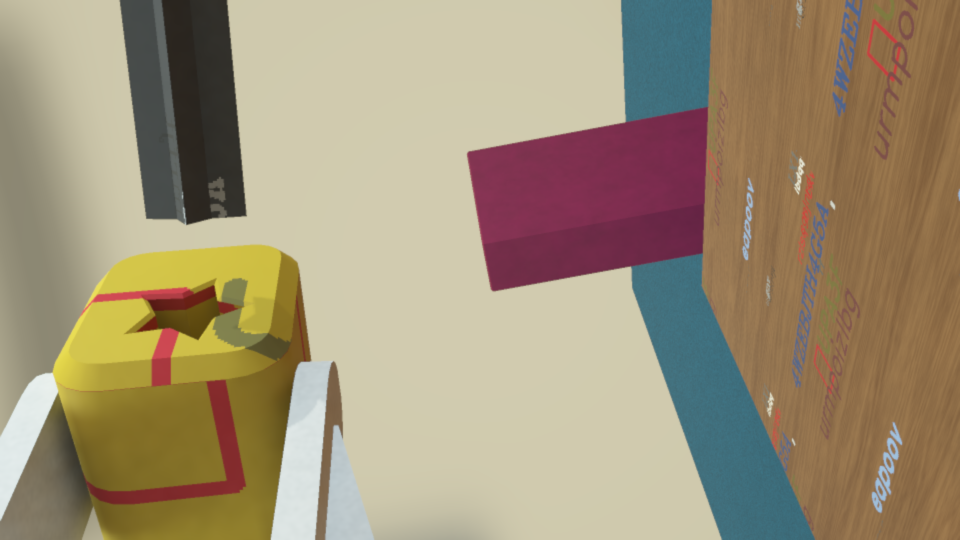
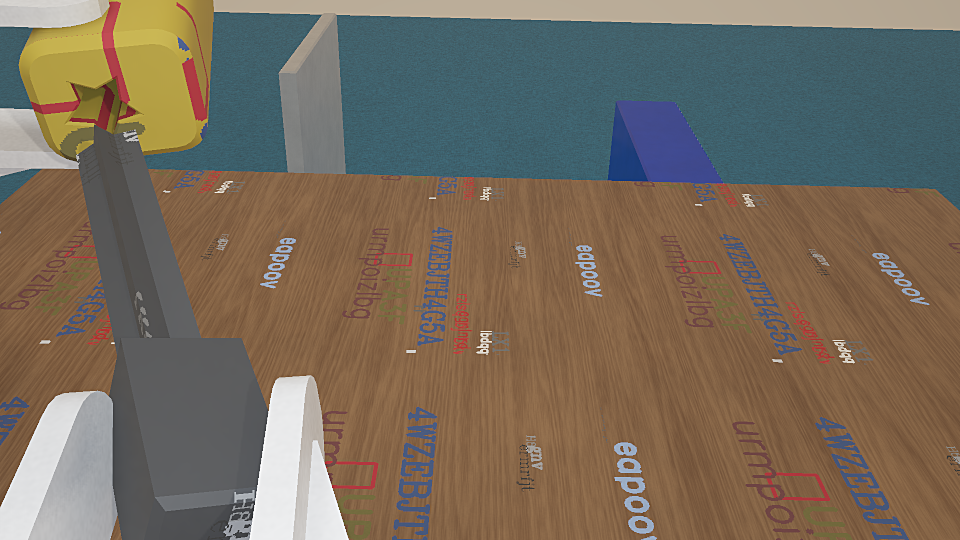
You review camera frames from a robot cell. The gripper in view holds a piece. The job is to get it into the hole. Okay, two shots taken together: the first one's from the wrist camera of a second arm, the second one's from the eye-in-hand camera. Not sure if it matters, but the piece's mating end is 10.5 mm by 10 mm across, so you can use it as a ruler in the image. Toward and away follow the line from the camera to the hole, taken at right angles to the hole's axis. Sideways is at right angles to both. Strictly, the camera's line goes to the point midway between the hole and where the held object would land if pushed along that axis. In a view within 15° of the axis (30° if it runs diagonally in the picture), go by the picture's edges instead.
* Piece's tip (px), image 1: [201, 214]
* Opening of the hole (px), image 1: [187, 308]
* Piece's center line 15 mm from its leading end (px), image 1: [186, 71]
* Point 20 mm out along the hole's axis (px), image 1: [151, 135]
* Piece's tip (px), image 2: [110, 150]
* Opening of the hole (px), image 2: [101, 108]
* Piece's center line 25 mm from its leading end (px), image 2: [132, 231]
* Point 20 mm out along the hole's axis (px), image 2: [86, 166]
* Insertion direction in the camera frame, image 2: [-0.22, -0.60, 0.77]
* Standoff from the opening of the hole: 10 mm
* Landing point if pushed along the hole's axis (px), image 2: [117, 121]
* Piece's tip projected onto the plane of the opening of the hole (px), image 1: [216, 297]
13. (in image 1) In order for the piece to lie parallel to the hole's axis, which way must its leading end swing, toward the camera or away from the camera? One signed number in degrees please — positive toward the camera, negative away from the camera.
-12
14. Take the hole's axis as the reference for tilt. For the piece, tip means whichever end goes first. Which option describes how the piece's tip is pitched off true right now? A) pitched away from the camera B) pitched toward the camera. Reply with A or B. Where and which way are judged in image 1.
B
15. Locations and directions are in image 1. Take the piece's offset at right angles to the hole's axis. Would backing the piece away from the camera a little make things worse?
Yes
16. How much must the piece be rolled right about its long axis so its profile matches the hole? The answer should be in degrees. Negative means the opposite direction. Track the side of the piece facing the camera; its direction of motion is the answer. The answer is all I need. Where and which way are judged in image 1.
23
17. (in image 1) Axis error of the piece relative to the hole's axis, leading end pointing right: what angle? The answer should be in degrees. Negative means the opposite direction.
-5
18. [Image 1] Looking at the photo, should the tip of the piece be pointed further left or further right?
It should be pointed further right.
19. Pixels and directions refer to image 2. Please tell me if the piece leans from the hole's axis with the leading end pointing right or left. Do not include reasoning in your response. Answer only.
Left
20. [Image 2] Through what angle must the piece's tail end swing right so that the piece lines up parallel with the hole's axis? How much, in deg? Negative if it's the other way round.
-12
